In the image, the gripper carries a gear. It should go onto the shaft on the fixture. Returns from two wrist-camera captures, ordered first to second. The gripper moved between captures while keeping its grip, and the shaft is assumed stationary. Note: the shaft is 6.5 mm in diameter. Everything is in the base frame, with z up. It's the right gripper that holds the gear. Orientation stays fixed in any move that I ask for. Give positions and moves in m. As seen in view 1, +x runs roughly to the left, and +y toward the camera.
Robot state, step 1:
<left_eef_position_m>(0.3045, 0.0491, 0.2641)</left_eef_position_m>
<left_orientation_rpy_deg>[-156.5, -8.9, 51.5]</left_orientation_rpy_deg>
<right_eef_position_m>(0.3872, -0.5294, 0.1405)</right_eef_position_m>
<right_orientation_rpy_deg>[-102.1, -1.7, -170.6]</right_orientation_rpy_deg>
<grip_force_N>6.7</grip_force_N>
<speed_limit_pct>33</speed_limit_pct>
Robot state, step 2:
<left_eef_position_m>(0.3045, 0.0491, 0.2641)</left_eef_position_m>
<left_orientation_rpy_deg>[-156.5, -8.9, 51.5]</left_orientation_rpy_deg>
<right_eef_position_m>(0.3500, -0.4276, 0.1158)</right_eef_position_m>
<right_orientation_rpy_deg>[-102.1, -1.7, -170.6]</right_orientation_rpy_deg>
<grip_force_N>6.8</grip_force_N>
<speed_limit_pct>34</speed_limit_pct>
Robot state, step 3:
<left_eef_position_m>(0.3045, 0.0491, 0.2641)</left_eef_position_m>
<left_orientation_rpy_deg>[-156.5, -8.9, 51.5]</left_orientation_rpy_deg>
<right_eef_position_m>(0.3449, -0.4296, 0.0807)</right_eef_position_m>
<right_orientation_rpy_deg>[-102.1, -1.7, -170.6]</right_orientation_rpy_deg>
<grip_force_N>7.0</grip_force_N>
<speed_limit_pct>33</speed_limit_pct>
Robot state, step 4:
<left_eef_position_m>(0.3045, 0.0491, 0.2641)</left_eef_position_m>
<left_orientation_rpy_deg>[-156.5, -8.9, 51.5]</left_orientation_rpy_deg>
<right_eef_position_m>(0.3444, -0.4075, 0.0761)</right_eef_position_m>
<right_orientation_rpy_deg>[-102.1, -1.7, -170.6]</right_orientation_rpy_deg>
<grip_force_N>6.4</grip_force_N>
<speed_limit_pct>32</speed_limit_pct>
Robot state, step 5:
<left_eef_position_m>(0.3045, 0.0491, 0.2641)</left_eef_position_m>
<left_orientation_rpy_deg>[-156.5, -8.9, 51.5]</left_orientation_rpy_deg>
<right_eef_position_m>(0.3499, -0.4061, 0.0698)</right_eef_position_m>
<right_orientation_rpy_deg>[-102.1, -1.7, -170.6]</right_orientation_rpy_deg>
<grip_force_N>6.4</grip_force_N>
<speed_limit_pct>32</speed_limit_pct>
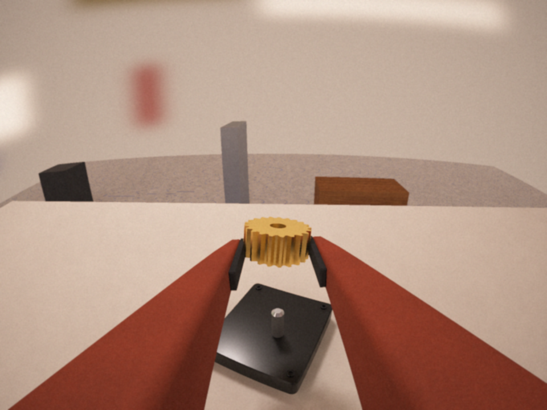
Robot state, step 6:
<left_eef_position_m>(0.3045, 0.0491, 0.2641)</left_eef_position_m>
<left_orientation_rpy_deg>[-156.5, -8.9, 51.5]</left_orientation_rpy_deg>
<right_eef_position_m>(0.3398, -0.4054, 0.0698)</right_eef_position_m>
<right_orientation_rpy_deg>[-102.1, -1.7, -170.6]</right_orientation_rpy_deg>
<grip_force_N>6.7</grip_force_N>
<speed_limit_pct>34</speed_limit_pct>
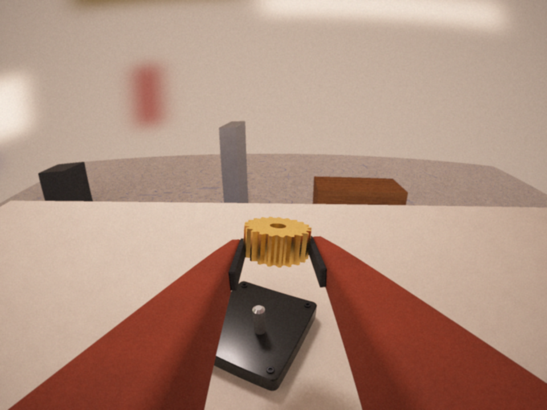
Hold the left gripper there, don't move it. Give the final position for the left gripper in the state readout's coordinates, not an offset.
(0.3045, 0.0491, 0.2641)
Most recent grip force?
6.7 N
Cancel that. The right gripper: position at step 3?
(0.3449, -0.4296, 0.0807)
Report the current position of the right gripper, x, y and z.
(0.3398, -0.4054, 0.0698)
